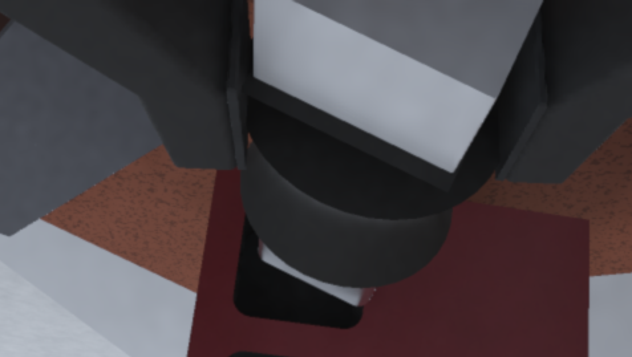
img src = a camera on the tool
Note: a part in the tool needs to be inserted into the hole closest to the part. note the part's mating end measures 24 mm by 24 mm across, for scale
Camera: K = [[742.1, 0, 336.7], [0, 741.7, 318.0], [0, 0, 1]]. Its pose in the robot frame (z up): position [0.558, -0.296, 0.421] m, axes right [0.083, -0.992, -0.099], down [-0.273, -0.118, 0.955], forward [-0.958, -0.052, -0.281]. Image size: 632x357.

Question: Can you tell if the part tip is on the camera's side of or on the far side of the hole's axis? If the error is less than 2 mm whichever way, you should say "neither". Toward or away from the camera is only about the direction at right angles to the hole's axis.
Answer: far side

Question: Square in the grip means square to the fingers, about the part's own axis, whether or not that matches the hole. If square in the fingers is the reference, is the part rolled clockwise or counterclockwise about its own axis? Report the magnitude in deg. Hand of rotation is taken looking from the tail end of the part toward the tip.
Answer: clockwise, 24°

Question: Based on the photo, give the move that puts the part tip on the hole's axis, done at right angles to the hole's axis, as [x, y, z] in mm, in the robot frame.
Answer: [0.3, 5.1, 2.8]

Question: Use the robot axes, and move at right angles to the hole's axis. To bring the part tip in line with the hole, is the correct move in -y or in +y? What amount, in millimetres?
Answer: +y, 5 mm

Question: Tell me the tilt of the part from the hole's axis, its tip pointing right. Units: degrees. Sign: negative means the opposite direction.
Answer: +1

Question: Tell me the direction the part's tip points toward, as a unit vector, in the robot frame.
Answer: [-1.00, 0.03, 0.00]

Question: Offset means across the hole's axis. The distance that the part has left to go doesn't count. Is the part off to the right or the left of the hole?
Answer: It's off to the right.

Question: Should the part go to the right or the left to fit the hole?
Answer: It should go to the left.

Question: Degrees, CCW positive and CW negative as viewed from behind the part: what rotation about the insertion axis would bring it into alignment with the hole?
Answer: 20°

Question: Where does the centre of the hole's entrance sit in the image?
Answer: (303,261)

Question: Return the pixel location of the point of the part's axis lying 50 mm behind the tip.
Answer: (375,97)

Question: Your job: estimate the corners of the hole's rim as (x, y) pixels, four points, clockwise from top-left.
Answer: (248,193), (372,212), (361,331), (230,314)

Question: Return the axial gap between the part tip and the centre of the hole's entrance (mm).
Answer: 10 mm

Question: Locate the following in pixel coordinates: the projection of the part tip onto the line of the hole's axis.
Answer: (308,244)

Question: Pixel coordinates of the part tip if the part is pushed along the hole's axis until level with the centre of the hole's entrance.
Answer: (328,252)

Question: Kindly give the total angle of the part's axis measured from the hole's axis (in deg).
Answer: 1°
